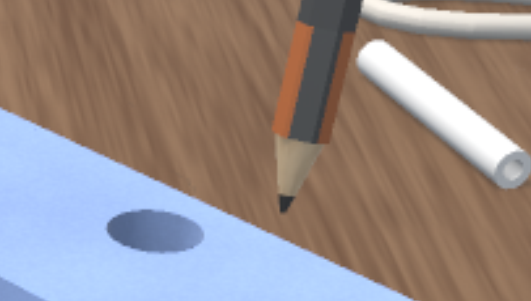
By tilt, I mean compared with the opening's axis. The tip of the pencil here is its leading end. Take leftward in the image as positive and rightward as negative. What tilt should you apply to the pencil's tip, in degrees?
-6°
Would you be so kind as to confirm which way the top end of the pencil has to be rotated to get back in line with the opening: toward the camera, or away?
Toward
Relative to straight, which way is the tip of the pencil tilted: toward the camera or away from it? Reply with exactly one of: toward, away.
toward
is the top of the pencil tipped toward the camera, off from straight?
no
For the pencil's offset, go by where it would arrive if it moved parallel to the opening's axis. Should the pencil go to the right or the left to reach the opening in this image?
The left
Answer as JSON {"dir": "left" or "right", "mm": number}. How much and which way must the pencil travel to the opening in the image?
{"dir": "left", "mm": 16.4}
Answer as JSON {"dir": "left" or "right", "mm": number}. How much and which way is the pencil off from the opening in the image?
{"dir": "right", "mm": 16.4}
